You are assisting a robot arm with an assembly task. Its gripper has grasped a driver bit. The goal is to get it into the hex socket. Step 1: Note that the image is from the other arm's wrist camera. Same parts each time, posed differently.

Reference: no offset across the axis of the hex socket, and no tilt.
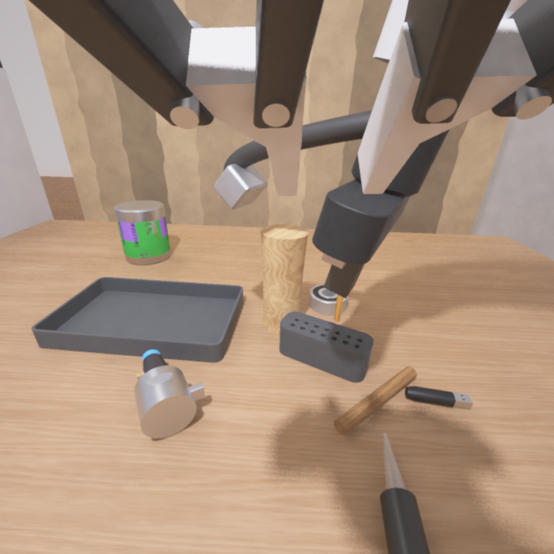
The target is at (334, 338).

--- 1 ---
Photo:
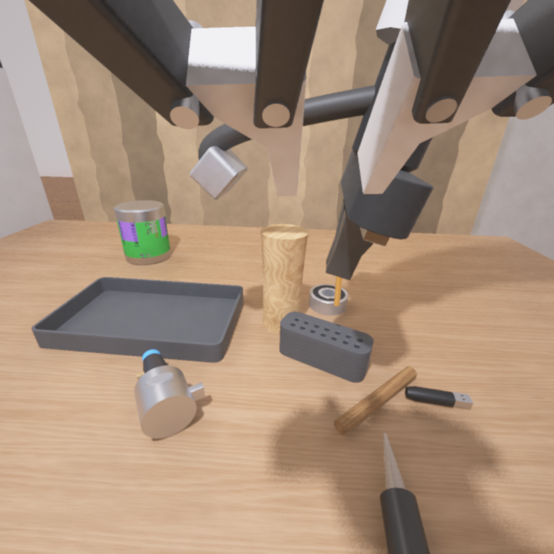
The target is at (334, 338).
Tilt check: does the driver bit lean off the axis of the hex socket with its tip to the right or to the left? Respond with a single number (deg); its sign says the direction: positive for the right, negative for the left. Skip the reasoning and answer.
+2

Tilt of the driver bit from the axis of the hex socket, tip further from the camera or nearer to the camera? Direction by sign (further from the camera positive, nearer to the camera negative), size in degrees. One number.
0

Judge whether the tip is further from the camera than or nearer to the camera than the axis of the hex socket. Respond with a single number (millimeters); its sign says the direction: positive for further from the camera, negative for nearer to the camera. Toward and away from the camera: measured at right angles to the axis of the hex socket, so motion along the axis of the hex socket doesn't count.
+3

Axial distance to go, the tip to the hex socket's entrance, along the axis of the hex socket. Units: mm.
30 mm

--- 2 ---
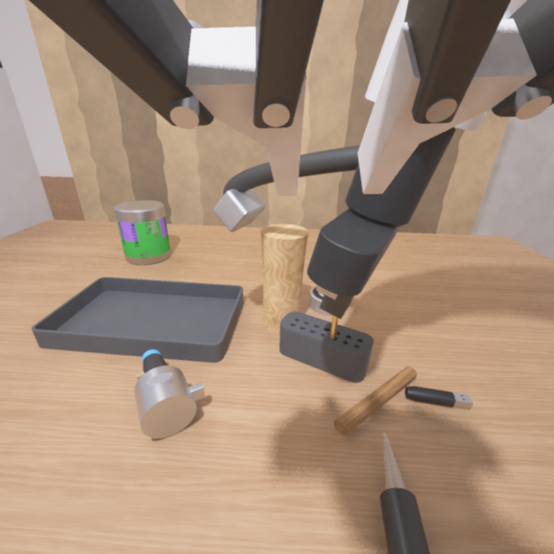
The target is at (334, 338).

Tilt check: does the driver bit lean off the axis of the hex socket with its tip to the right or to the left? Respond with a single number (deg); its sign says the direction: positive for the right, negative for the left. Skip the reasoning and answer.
0

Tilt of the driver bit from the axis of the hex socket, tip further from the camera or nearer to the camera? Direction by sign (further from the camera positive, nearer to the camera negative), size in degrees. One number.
0

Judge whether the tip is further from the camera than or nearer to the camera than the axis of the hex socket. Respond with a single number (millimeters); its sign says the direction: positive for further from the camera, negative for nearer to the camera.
-1

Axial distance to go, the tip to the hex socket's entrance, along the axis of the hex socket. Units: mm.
0 mm

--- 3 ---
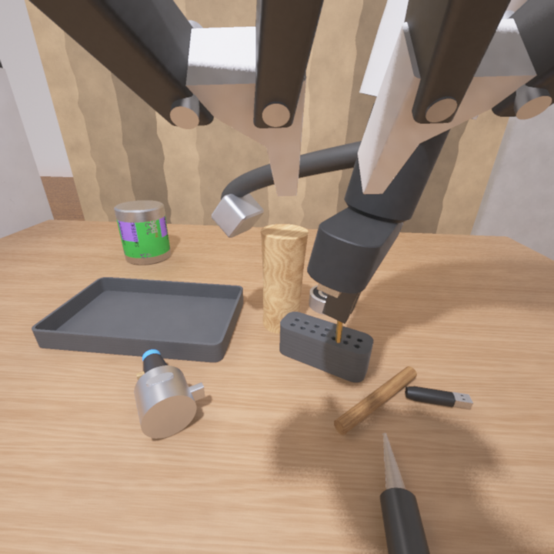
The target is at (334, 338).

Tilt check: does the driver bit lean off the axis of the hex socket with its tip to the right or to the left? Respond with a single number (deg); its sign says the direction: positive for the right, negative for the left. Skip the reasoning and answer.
+2

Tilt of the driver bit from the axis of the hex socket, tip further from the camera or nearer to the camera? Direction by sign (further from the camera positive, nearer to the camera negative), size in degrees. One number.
+5

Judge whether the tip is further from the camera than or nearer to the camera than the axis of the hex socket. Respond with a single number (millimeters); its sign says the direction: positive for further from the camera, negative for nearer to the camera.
-6

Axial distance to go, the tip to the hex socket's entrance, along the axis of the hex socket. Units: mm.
2 mm

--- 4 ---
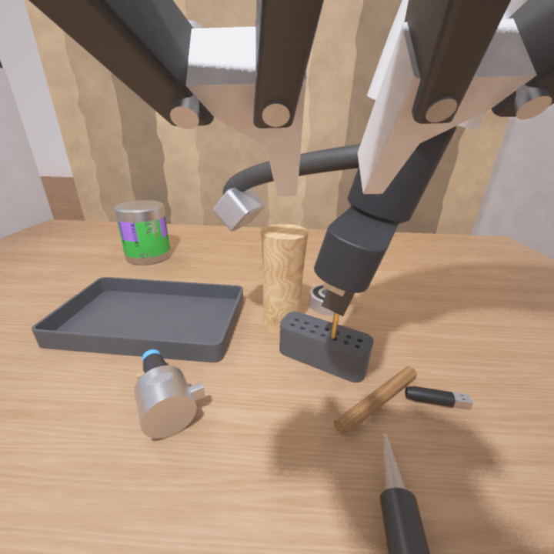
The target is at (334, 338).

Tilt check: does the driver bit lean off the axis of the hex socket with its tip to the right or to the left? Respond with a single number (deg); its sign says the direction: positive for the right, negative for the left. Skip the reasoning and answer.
-1

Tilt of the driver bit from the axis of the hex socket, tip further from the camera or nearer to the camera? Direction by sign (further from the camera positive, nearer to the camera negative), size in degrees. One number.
-4

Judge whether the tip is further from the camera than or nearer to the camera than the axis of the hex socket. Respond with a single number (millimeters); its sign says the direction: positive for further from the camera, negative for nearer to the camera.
0

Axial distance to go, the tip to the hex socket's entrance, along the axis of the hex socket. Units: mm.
1 mm

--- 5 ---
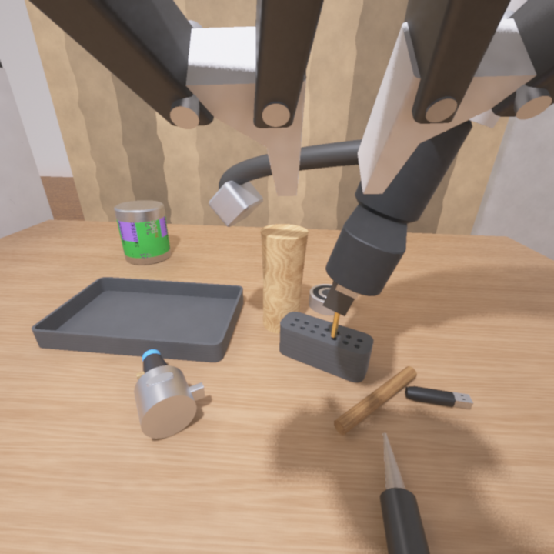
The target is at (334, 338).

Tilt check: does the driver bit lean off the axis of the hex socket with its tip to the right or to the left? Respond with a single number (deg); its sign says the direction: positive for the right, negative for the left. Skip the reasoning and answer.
-2

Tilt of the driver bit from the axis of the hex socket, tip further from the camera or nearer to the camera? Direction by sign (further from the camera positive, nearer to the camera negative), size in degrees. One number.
-1

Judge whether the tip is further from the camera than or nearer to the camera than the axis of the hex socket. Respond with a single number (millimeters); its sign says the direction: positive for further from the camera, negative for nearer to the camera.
-3

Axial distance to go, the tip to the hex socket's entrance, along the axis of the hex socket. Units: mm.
4 mm
